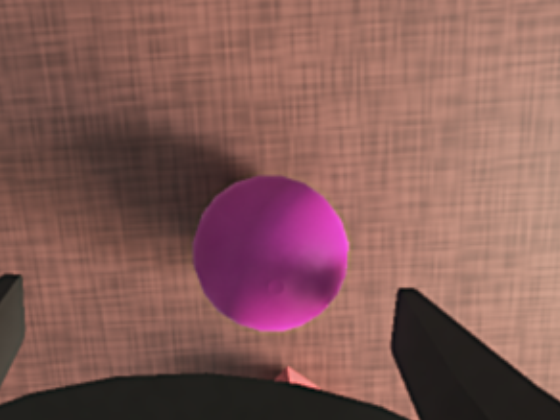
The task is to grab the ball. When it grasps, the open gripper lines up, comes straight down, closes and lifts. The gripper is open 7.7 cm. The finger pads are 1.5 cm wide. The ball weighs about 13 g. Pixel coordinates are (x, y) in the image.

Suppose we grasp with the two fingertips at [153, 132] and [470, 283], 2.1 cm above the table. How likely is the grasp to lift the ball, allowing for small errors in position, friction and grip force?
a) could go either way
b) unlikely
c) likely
a
